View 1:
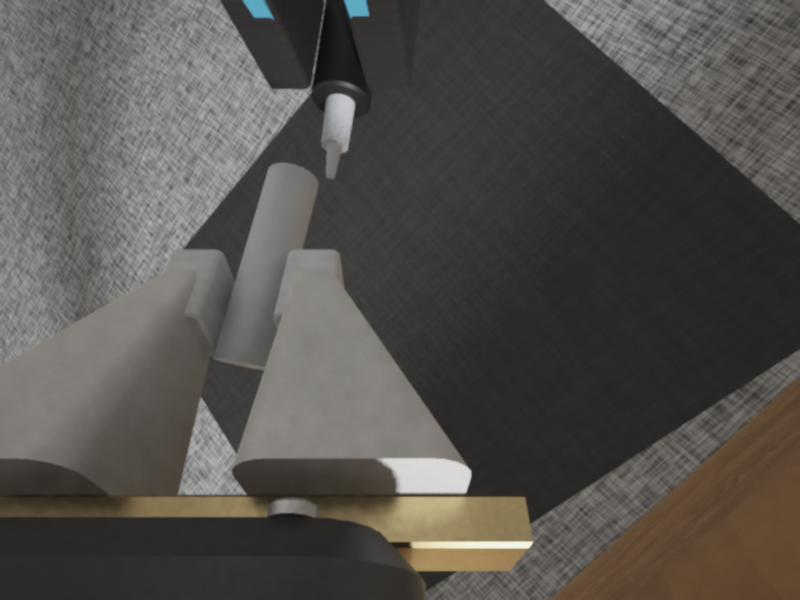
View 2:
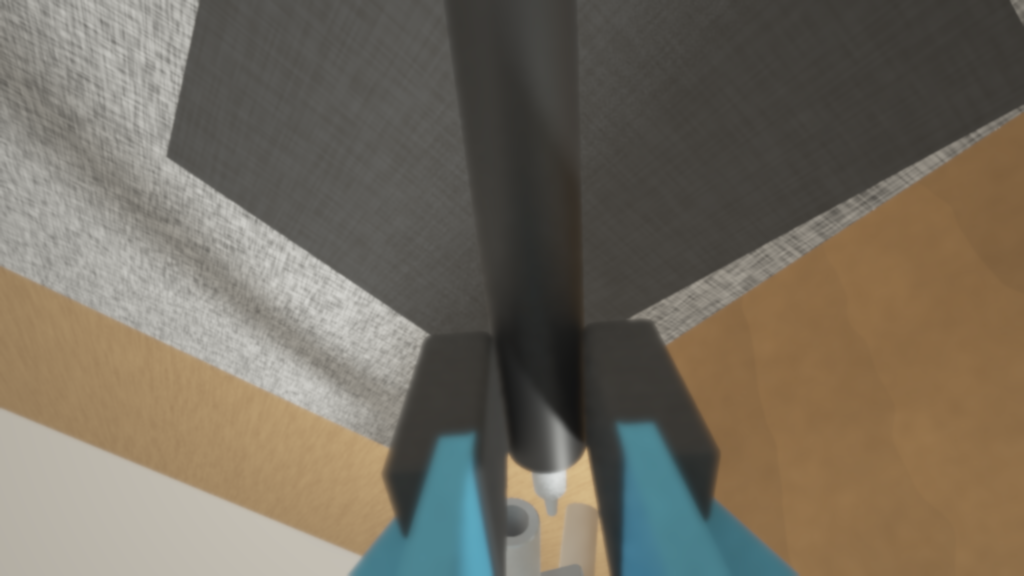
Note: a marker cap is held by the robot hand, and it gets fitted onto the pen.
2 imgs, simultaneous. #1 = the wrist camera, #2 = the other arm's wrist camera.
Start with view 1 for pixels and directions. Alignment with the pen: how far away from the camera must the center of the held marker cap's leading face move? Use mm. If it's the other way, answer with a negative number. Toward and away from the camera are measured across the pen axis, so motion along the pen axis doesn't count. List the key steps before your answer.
View 1: leading end at (294, 176), pen at (330, 176)
View 2: leading end at (510, 520), pen at (552, 511)
Let g be the gap along the axis, d the offset away from view 1's camera, and s the offset to the right in view 1
s ≈ -7.5 mm
In view 1 it looks 1.4 mm out along the axis: 0.9 g + 0.43 d + 0.02 s = 1.4
In view 2 it looks 1.1 mm out along the axis: 0.58 g - 0.76 d - 0.3 s = 1.1
Solving: g = 0.7 mm, d = 2.1 mm
So: -2.1

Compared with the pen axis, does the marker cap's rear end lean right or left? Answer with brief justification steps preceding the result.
Leading end at (294, 176)
30 mm back along its center line: (257, 309)
If it were straight, that would be at (272, 313)
The difference has a component of 14.7 px left
At about 5.22 px/mm, that's 14.7 / 5.22 = 2.8 mm
Its rear end leans asin(2.8 / 30) = 5° that way, so its leading end points right
So: left

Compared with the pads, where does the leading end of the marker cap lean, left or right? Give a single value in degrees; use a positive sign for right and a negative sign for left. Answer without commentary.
+10

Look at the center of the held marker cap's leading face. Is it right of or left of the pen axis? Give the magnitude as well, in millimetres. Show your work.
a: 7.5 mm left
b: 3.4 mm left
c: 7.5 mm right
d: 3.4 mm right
Leading end at (294, 176), pen at (330, 176)
Gap along the axis ≈ 0.7 mm
Pushed straight on, it lands at (294, 173)
Its miss has a component of 35.7 px left
Scale that way ≈ 4.78 px/mm
Offset = 35.7 / 4.78 = 7.5 mm
So: a

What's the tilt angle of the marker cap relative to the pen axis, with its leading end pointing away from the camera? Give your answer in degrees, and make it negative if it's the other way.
+3

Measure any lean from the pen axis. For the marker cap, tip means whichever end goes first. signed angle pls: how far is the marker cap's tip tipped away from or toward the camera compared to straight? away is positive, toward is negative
+3°
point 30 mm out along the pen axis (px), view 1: (310, 313)
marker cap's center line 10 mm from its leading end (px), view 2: (512, 557)
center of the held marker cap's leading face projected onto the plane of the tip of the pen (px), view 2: (510, 518)
